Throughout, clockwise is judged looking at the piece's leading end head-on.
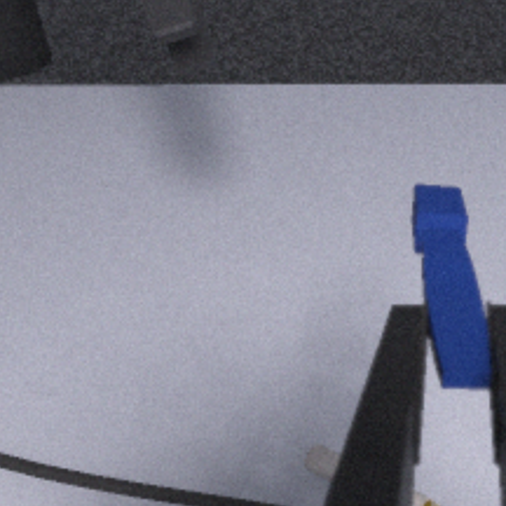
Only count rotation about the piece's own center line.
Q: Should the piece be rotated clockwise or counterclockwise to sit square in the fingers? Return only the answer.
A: Clockwise
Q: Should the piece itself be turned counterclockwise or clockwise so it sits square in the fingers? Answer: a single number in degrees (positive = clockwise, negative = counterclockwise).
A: 6.1
